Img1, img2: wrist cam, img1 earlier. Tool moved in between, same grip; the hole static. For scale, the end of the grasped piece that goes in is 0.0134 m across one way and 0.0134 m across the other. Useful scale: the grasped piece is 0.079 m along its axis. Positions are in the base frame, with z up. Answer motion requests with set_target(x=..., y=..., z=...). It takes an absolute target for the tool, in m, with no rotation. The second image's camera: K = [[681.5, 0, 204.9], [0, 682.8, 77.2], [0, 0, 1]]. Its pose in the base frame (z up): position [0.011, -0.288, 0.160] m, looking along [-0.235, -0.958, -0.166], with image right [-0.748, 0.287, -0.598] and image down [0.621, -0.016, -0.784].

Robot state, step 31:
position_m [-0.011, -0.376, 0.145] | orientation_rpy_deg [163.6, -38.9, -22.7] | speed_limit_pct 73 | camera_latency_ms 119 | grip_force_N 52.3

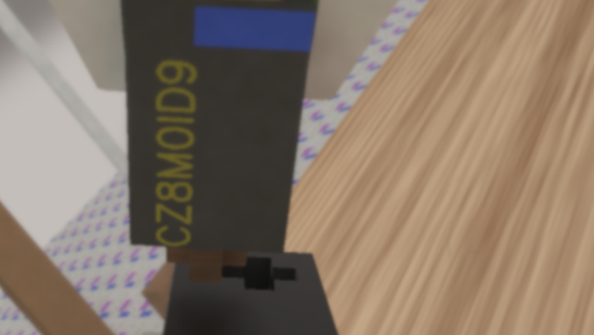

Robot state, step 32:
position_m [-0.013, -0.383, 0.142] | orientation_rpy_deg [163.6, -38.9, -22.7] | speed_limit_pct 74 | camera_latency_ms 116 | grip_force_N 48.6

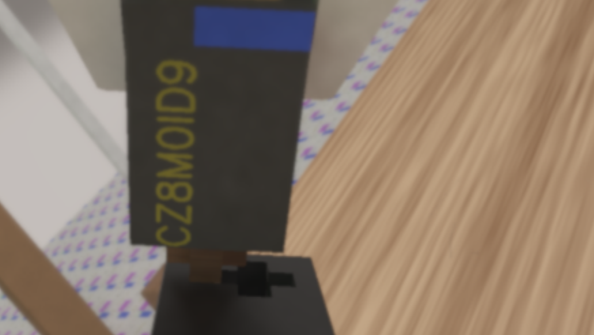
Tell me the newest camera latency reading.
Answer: 116 ms

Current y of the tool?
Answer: -0.383

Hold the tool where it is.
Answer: set_target(x=-0.013, y=-0.383, z=0.142)
